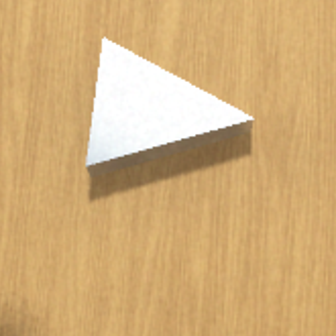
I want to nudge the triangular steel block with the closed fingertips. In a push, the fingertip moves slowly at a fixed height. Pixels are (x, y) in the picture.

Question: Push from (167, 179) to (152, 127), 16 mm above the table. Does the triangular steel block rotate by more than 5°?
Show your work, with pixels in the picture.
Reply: In the picture, it goes mostly up.
The center of mass is at (148, 114).
The push's line passes through the center of mass.
Pushing up, through the center of mass, slides it with almost no turn.
Answer: No.
